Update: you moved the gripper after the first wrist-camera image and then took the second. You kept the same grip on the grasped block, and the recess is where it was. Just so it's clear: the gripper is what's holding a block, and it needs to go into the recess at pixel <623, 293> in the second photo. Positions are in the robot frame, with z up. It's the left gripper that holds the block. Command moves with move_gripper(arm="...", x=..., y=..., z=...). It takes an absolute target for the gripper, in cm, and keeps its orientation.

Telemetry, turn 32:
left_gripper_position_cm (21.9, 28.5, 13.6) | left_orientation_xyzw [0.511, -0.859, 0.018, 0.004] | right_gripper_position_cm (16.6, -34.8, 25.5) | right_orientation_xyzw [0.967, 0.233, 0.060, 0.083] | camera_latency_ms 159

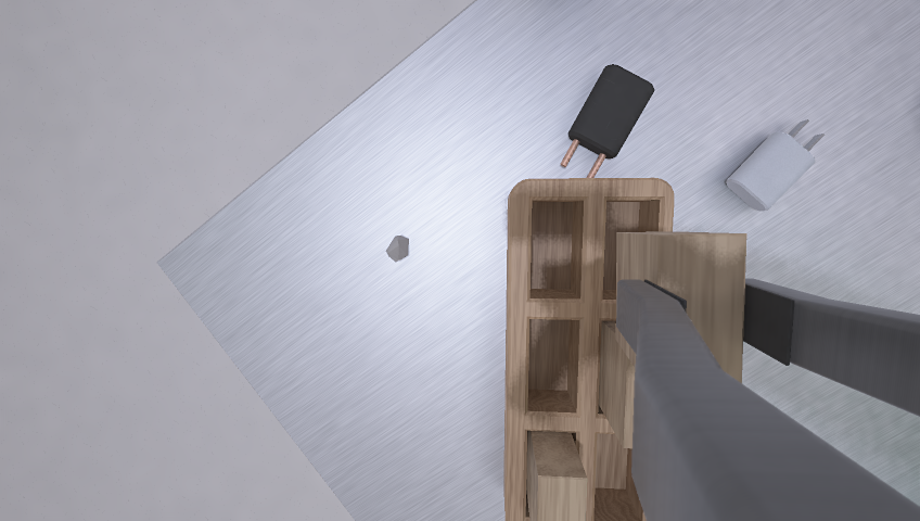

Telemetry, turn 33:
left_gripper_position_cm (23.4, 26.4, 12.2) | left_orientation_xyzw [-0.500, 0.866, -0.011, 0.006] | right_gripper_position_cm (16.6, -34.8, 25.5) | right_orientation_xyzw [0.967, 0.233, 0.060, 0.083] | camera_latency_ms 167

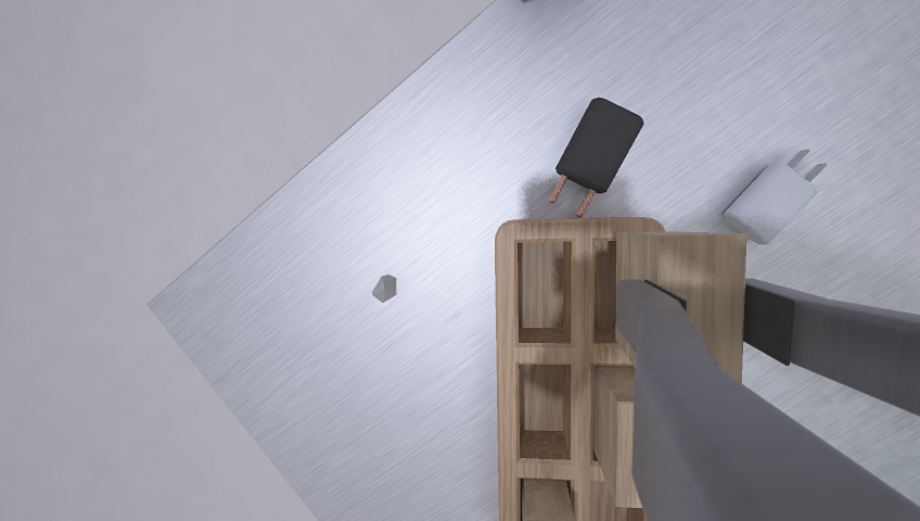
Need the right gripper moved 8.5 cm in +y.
move_gripper(arm="right", x=16.6, y=-26.3, z=25.5)
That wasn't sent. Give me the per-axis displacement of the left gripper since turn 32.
(1.5, -2.1, -1.4)
